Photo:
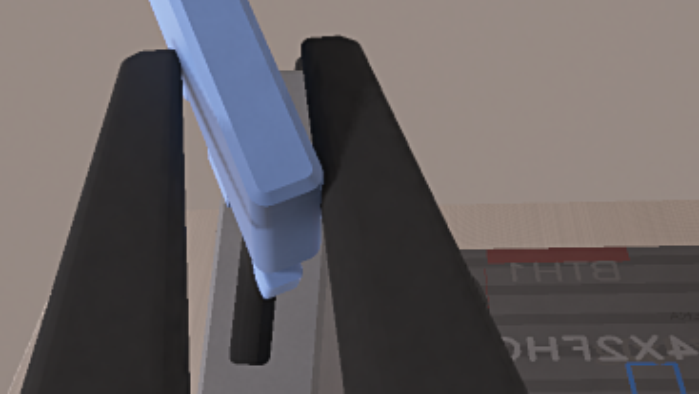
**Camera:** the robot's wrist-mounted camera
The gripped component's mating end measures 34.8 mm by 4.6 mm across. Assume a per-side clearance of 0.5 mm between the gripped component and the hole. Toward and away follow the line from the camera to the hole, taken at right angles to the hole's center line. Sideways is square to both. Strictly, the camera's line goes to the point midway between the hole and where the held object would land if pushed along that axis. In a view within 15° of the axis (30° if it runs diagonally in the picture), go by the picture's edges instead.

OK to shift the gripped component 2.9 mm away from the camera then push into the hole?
Not yet. Swing the gripped component's tail end 8 degrees left and 4 degrees away from the camera, pivoting on its leading end. Twist it 27 degrees clockwise, as seen from its tail end. Then make that move, and guide it straight in.

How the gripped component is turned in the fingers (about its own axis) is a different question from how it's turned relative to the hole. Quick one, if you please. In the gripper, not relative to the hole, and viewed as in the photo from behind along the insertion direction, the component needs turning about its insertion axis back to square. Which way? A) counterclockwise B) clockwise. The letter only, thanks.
B

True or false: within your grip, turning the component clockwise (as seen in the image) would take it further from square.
False

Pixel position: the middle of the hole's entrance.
(261, 236)

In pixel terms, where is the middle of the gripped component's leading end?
(236, 178)

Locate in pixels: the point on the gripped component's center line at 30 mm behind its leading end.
(225, 68)

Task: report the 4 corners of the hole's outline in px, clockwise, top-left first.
(254, 120), (292, 120), (269, 365), (228, 364)

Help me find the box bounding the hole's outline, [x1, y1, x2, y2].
[228, 120, 292, 365]

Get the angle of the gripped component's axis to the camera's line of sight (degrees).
23 degrees

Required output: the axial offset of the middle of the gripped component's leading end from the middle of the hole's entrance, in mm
26.6 mm

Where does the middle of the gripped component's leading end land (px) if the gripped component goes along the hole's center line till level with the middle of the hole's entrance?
(272, 253)
